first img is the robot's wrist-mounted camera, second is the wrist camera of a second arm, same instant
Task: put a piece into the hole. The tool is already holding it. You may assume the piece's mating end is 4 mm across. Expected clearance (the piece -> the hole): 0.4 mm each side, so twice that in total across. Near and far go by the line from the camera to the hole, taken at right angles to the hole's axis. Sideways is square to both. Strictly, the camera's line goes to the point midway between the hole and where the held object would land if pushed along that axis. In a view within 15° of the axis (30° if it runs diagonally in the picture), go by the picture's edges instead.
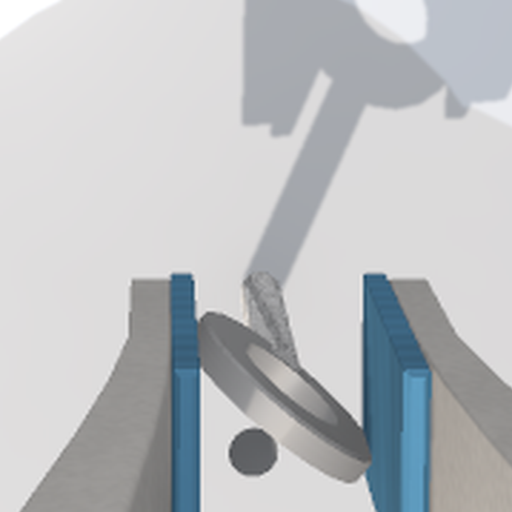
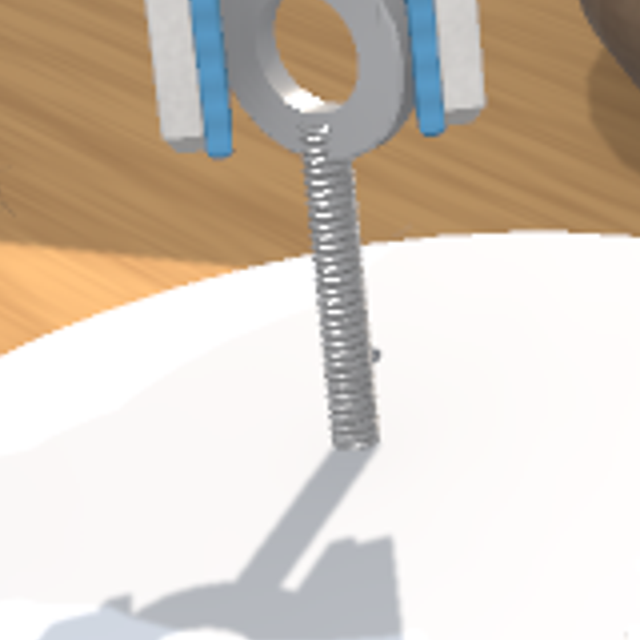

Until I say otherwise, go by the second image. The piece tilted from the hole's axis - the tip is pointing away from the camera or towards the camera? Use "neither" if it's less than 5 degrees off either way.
neither
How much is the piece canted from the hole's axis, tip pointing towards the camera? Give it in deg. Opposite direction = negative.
2
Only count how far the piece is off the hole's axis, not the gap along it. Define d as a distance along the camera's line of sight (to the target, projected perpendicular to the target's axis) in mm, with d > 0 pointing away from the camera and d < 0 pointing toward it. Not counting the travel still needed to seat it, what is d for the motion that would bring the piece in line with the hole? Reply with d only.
16
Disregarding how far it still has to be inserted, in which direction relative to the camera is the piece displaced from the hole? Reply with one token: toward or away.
toward
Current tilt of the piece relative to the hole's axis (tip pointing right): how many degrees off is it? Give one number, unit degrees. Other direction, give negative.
-6
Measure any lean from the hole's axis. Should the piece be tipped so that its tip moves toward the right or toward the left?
Its tip should move toward the right.
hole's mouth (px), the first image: x=253, y=452
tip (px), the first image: x=260, y=291
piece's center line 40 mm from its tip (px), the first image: x=287, y=425
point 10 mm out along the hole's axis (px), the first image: x=270, y=484
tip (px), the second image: x=356, y=441
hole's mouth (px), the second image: x=353, y=359
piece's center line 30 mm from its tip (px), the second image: x=318, y=76
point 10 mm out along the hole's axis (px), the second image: x=328, y=250
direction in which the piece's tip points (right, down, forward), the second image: [0.06, 0.93, 0.35]
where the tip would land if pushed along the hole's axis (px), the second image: x=357, y=445
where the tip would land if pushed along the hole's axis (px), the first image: x=259, y=290
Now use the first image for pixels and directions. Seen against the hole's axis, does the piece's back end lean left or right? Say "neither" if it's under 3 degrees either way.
left
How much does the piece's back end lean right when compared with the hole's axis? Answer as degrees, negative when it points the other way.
-6
